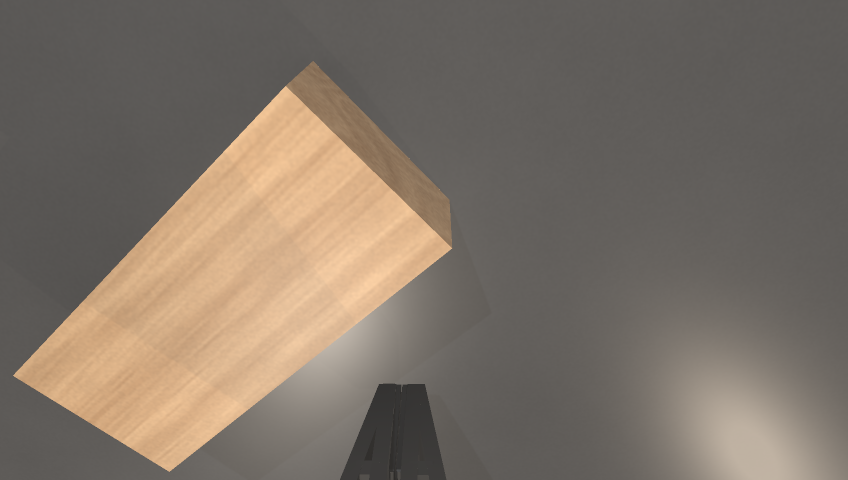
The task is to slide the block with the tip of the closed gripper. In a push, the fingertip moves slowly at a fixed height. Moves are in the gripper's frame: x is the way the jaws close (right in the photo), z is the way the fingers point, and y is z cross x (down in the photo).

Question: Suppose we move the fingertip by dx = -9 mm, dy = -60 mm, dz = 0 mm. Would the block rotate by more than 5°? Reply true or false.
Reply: true

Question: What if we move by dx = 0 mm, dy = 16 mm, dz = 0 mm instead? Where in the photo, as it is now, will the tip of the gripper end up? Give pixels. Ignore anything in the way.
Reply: [405, 460]

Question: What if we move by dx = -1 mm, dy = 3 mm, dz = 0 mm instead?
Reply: [397, 420]
